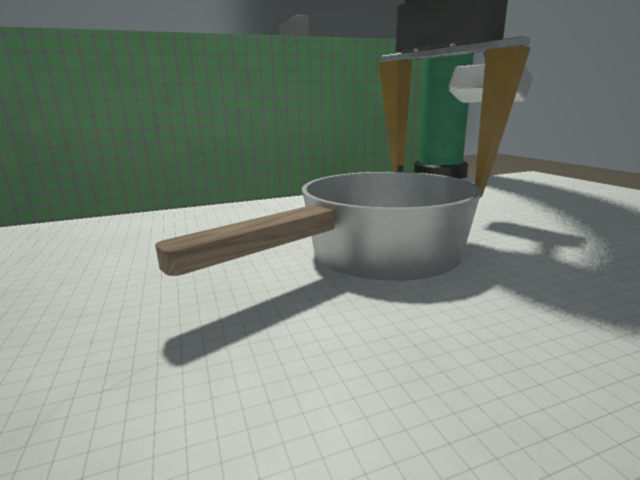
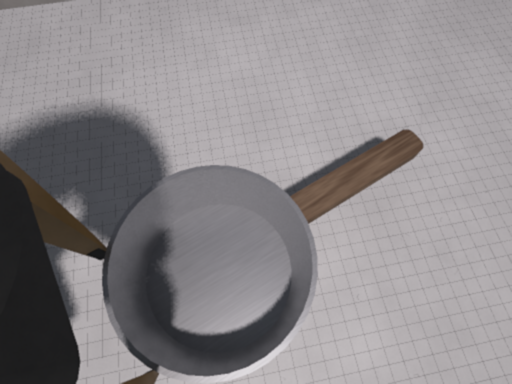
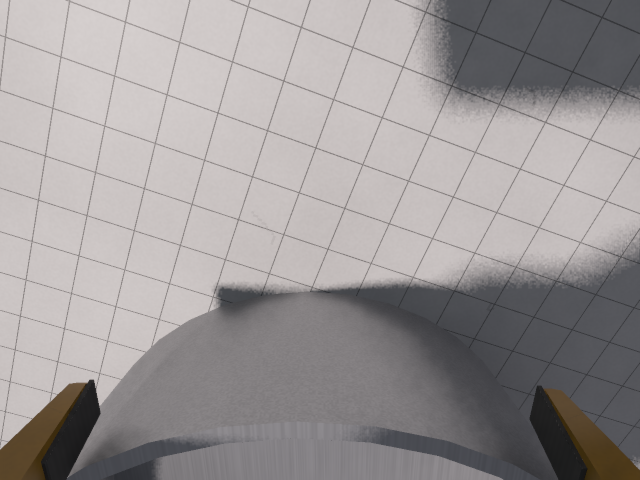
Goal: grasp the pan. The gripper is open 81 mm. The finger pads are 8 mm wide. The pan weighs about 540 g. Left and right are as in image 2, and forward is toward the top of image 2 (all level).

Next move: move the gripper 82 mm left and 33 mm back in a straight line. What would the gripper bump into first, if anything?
Nothing
